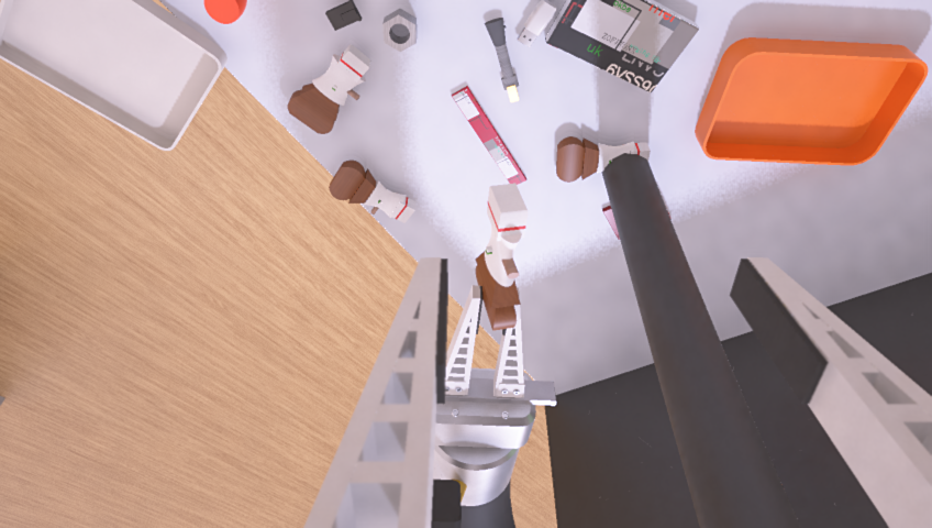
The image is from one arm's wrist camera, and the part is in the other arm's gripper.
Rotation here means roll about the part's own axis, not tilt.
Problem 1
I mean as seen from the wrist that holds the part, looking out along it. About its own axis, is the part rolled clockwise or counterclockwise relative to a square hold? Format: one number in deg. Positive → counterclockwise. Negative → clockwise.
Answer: -13

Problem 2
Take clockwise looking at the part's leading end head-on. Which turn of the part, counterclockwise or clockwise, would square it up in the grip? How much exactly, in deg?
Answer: Clockwise, 13°
